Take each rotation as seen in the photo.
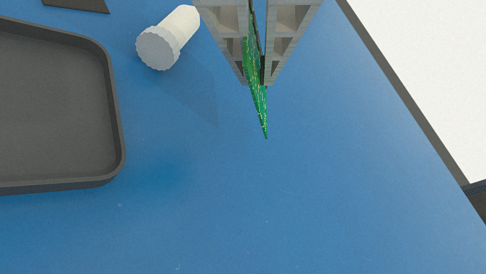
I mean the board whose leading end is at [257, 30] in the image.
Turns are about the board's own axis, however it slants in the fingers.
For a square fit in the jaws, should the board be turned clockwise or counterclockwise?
Clockwise
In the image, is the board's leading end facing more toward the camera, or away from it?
Away
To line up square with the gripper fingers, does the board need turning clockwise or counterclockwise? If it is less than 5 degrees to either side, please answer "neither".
Clockwise
